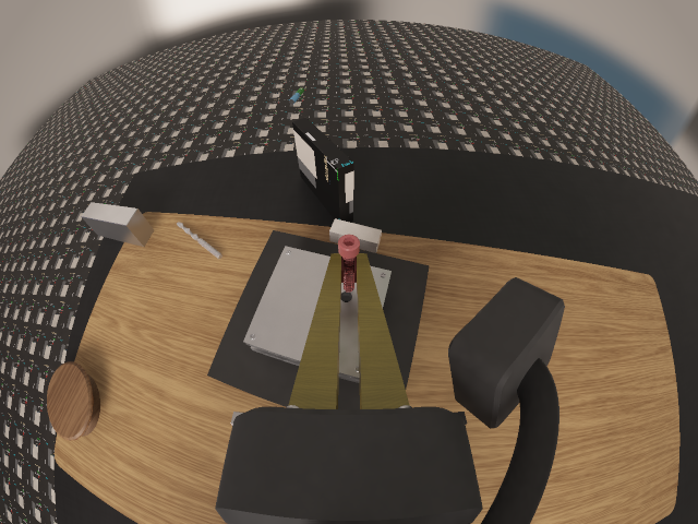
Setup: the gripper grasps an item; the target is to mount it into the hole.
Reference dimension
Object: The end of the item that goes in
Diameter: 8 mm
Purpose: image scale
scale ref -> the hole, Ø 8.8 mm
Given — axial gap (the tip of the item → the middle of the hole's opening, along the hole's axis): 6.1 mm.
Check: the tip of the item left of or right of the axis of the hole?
Right
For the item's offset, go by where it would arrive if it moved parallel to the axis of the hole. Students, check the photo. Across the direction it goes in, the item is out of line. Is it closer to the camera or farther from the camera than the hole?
Farther
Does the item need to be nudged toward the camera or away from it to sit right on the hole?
Toward it
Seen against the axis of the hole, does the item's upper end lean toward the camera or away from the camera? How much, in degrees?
Away, 4°
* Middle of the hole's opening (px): (346, 296)
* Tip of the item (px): (348, 287)
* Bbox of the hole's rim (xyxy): [340, 291, 352, 302]
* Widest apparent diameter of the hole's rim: 12 px
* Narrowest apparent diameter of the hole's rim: 11 px
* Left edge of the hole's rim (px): (340, 296)
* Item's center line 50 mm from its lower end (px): (348, 243)
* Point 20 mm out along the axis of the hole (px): (345, 284)
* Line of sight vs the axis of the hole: 25°
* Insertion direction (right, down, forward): [0.00, 0.52, 0.85]
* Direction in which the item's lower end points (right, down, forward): [0.00, 0.58, 0.81]
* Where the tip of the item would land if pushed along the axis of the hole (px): (348, 291)
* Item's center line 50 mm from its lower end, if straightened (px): (348, 248)
